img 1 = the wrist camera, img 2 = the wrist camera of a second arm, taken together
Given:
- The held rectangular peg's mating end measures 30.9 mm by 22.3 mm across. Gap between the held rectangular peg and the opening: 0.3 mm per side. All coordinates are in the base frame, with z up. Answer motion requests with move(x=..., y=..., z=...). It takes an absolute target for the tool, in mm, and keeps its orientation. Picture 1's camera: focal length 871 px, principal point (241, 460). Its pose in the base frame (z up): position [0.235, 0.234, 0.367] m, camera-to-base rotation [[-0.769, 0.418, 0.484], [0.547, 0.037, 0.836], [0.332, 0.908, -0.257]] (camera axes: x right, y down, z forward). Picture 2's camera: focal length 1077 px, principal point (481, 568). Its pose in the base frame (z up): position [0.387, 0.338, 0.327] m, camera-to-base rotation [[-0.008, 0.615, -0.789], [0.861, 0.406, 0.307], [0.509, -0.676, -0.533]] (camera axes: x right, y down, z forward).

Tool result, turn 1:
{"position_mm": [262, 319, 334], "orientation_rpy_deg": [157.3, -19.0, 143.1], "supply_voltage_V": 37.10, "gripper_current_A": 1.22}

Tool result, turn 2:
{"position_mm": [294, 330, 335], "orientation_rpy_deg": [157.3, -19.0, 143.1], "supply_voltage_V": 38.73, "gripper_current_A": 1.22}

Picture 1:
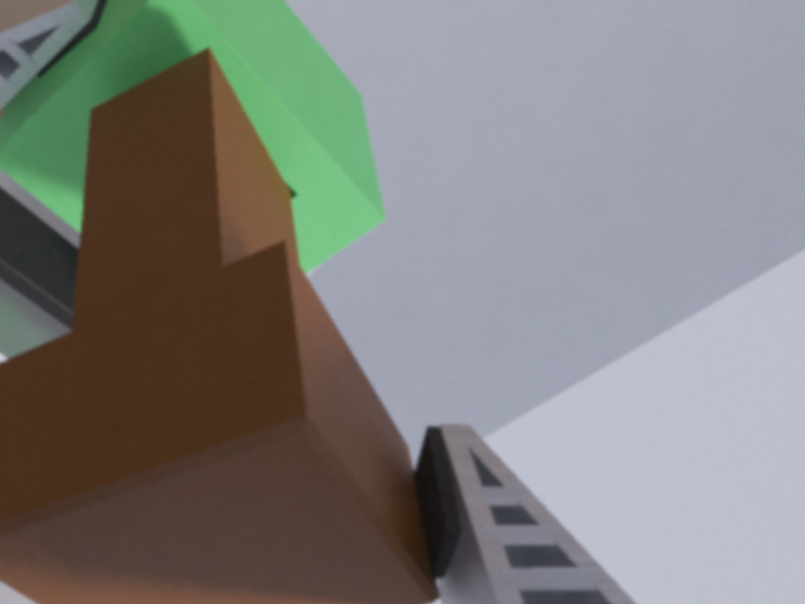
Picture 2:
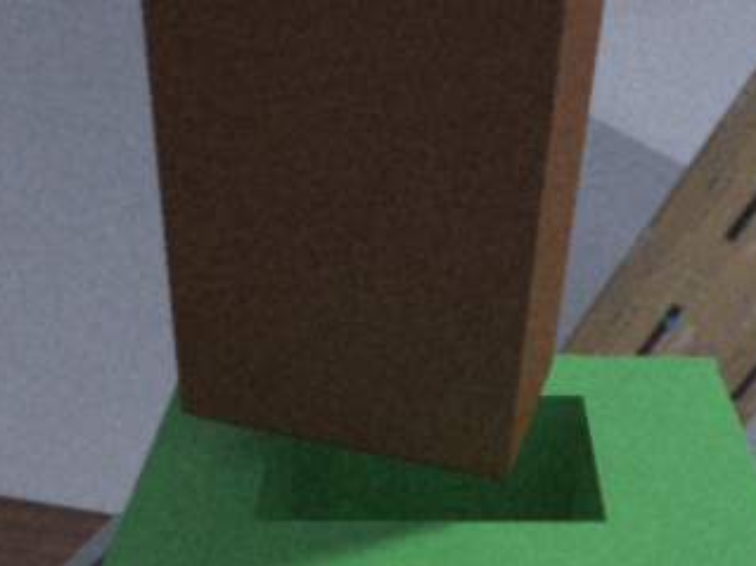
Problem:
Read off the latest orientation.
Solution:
[157.3, -19.0, 143.1]
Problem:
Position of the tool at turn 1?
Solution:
[262, 319, 334]
